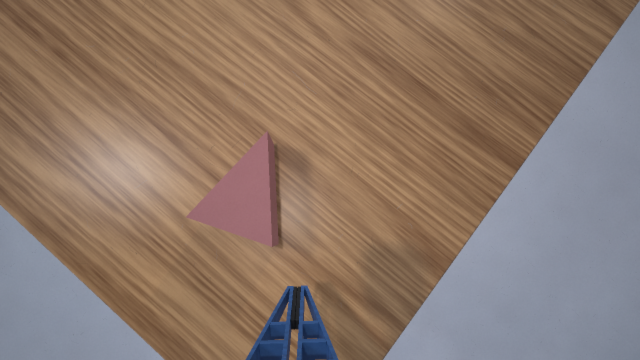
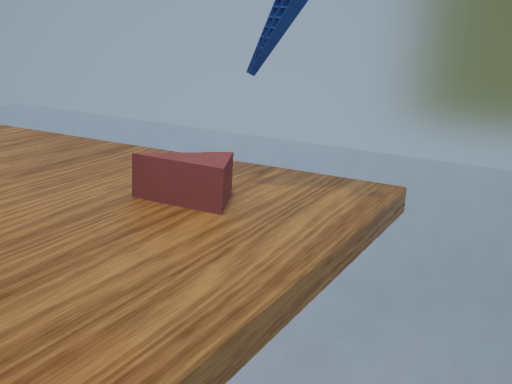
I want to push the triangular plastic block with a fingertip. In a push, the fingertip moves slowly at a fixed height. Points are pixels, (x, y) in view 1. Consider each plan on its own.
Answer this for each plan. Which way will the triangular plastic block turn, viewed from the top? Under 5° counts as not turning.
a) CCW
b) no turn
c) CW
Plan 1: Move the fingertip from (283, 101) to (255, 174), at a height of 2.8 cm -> b
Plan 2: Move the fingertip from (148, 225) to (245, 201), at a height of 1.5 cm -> a
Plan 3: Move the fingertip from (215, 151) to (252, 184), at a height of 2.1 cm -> c
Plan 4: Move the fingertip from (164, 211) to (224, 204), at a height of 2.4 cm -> a
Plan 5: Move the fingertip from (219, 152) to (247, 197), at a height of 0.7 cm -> b
